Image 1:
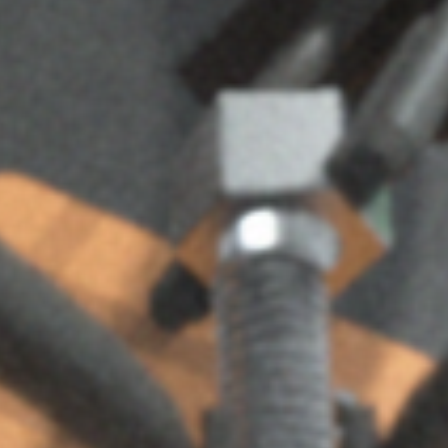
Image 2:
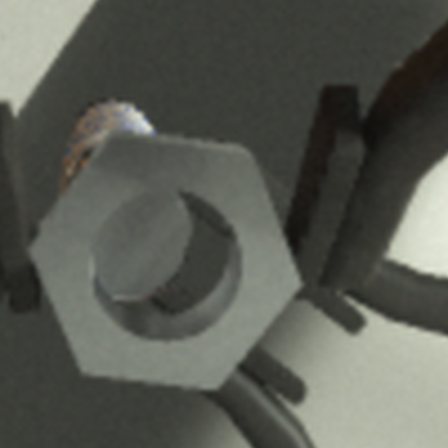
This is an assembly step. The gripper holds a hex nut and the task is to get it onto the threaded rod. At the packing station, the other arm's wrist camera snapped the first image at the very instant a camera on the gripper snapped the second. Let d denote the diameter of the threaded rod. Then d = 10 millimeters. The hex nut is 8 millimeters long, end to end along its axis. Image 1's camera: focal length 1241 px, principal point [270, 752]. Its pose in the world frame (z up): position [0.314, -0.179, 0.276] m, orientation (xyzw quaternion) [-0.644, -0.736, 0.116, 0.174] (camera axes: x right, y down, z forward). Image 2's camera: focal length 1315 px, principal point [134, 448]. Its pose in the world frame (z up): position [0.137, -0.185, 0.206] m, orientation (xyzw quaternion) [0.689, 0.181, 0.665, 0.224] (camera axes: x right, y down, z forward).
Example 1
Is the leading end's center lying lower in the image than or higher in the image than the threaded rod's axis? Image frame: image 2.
lower
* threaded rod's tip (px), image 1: [269, 274]
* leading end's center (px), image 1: [280, 250]
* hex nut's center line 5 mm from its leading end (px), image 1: [278, 197]
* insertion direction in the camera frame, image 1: [0.04, 0.98, -0.20]
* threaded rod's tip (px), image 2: [126, 236]
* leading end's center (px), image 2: [160, 247]
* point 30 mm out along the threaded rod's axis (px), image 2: [139, 318]
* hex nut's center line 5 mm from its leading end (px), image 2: [163, 258]
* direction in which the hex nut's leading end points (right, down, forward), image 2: [-0.03, -0.29, 0.96]
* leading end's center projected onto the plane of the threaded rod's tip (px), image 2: [159, 246]
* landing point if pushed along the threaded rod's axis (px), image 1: [281, 257]
